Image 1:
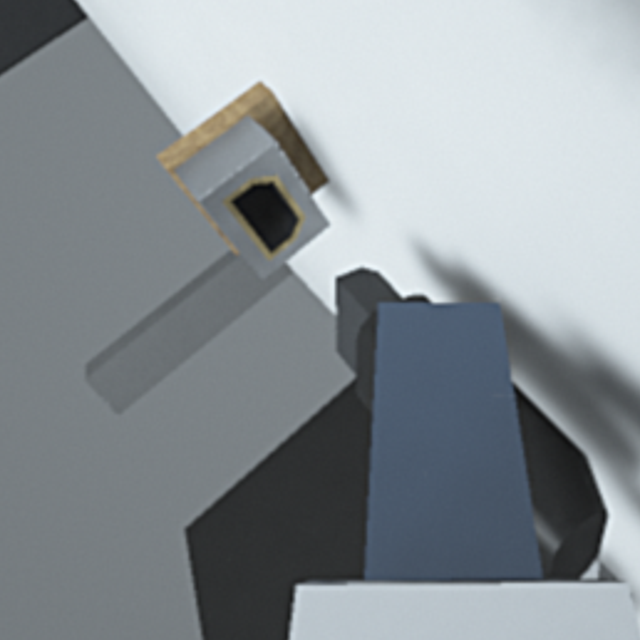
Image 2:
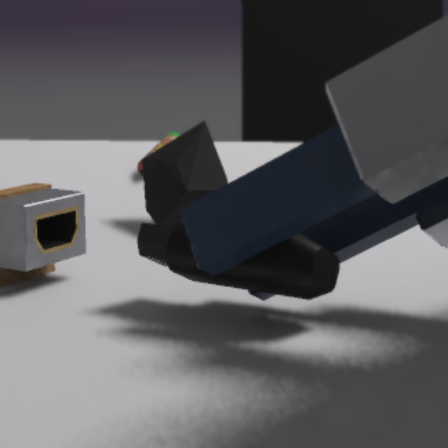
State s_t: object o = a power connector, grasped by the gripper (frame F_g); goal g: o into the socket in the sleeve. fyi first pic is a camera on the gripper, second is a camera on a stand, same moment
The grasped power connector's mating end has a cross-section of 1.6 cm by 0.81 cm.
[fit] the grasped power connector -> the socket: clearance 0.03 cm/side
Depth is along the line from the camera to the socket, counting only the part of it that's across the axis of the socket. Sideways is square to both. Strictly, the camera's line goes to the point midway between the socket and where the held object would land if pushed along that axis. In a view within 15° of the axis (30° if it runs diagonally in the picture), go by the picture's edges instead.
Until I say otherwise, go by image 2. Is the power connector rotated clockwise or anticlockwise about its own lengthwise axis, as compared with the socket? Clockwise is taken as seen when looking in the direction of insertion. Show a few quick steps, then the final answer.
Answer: Across its tip, its midline runs from [150, 260] to [158, 231]
Matched to the socket, that would run from [155, 260] to [154, 230]
So it's rolled about 26° clockwise
So: clockwise
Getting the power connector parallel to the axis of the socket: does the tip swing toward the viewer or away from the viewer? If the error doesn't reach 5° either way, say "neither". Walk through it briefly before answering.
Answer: If it were straight, the power connector would be seen about 56° from end-on
It's seen about 53° from end-on
Its back end leans 56 - 53 = 3° toward the viewer, so its tip points away from the viewer
So: neither
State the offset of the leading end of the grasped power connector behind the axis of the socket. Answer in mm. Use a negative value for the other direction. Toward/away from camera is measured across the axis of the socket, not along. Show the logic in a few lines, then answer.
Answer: Image 2: tip at [154, 245], socket at [57, 230]
Image 1: tip at [356, 305], socket at [269, 214]
Let g be the gap along the axis, d the offset away from image 2's camera, and s the offset downward in image 2
s ≈ 0.8 mm
In image 2 it looks 25.5 mm out along the axis: 0.78 g + 0.63 d = 25.5
In image 1 it looks 20.7 mm out along the axis: 0.63 g - 0.74 d + 0.24 s = 20.7
Solving: g = 32.6 mm, d = 0.1 mm
So: +0.1
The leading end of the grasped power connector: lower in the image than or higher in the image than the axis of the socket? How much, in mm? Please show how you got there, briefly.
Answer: Tip at [154, 245], socket at [57, 230]
Gap along the axis ≈ 32.7 mm
Pushed straight in, it lands at [57, 233]
Its miss has a component of 2.7 px toward the bottom of the picture
Scale that way ≈ 3.64 px/mm
Offset = 2.7 / 3.64 = 0.7 mm
So: 0.7 mm lower
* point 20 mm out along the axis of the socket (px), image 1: [316, 267]
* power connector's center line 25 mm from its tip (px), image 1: [446, 407]
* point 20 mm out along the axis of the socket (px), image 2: [115, 238]
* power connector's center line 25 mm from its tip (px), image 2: [233, 257]
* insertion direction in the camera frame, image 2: [-0.85, -0.11, 0.52]
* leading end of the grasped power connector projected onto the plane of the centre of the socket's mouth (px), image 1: [272, 211]
